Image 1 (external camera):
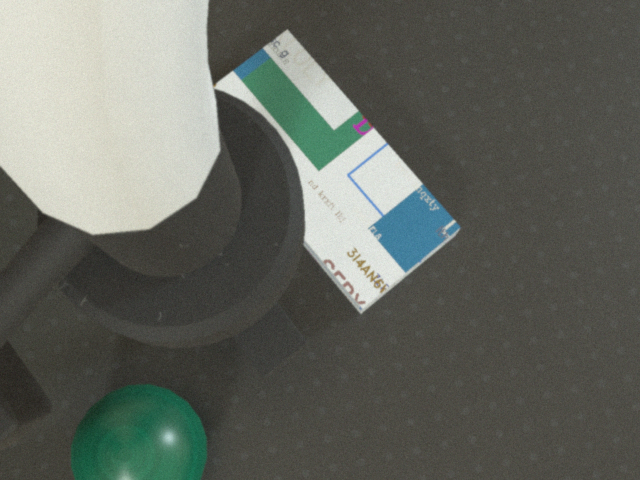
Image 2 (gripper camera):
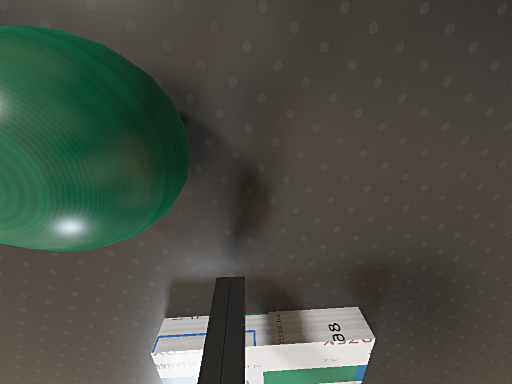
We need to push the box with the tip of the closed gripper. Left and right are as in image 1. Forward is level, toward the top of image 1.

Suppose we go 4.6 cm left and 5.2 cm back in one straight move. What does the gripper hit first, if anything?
The ball
